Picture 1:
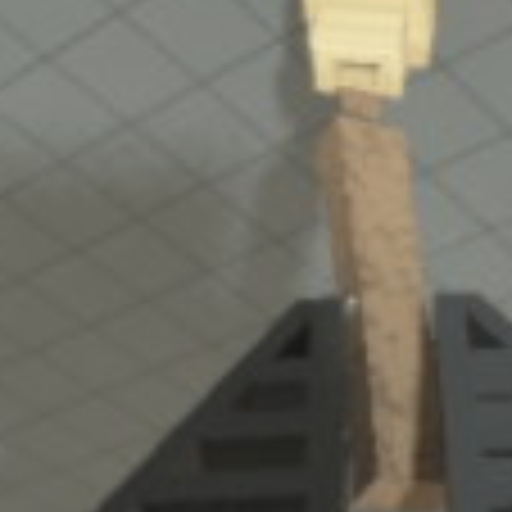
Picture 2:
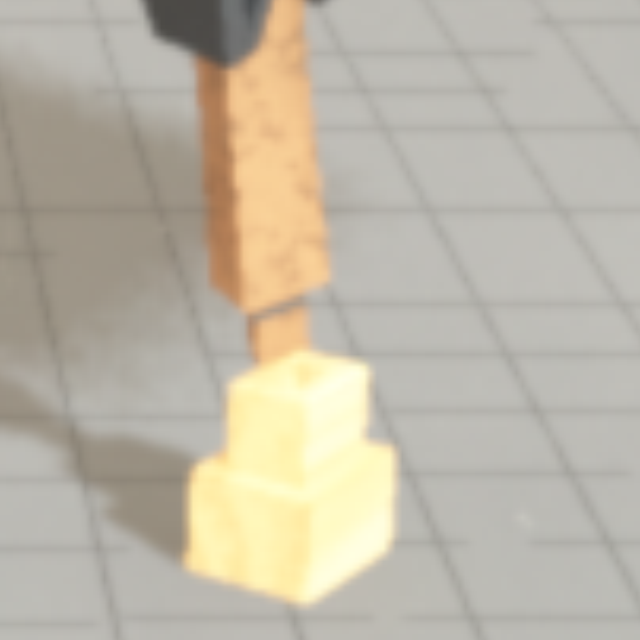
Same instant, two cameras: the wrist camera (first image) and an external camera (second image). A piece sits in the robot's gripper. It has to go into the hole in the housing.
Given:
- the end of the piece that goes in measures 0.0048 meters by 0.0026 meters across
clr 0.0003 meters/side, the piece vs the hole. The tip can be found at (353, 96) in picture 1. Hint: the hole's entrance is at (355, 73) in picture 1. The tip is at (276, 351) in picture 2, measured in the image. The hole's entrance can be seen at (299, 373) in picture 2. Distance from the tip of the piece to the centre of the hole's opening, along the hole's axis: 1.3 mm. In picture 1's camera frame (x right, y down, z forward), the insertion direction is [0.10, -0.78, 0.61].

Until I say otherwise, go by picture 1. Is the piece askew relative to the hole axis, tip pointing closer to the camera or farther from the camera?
Farther
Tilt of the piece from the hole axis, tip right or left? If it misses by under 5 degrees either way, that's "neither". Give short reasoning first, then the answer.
Tip at (353, 96)
50 mm back along its center line: (405, 488)
If it were straight, that would be at (267, 491)
The difference has a component of 132.9 px right
At about 11.15 px/mm, that's 132.9 / 11.15 = 11.9 mm
Its rear end leans asin(11.9 / 50) = 14° that way, so its tip points left
Final answer: Left
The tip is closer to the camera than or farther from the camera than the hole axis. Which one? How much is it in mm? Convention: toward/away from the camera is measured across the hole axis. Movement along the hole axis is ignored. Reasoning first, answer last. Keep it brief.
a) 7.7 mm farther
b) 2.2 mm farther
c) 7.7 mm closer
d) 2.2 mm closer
Picture 1: tip at (353, 96), hole at (355, 73)
Picture 2: tip at (276, 351), hole at (299, 373)
Let g be the gap along the axis, d the offset away from picture 1's camera, and s the offset to the right in picture 1
s ≈ 0.4 mm
In picture 1 it looks 2.5 mm out along the axis: 0.71 g + 0.7 d = 2.5
In picture 2 it looks -1.9 mm across the axis (right is positive): -0.75 d - 0.66 s = -1.9
Solving: g = 1.4 mm, d = 2.2 mm
Final answer: b
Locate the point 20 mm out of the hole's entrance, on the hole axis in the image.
(325, 211)
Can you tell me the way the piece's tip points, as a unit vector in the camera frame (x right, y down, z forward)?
[-0.14, -0.78, 0.61]
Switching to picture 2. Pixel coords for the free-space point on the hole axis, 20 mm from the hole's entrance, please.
(312, 139)
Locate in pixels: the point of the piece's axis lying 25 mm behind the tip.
(252, 84)
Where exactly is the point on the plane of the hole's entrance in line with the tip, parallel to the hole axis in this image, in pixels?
(275, 366)
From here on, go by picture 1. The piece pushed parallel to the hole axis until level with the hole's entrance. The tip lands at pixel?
(355, 88)
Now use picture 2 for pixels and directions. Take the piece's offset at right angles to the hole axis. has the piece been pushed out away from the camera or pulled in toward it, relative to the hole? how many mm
pushed out away from the camera, 1.2 mm
